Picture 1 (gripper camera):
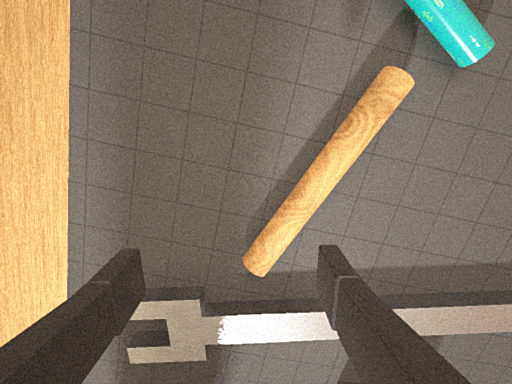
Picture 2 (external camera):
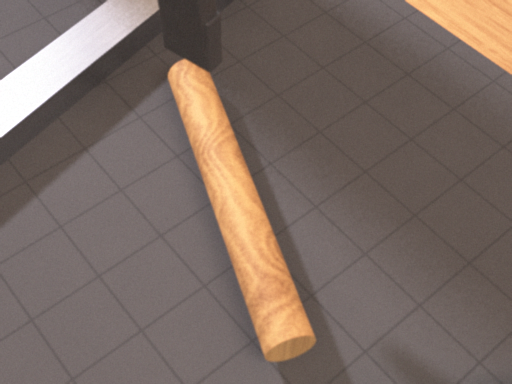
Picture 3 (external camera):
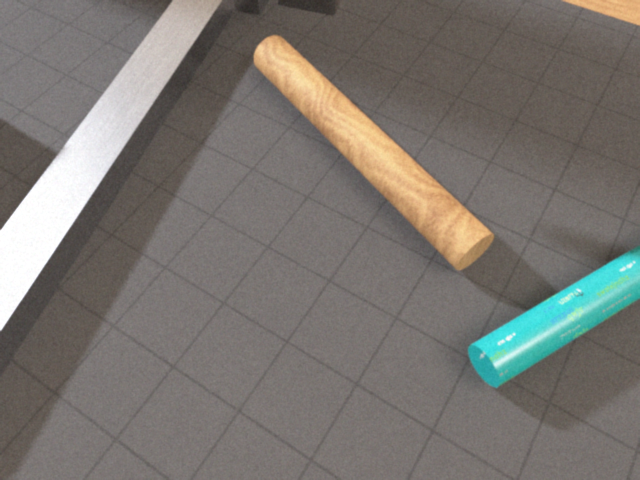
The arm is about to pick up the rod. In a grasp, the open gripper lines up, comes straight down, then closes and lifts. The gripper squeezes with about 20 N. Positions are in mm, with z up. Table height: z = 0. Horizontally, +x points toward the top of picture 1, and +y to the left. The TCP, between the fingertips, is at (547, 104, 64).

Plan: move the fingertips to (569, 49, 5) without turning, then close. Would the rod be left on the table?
No
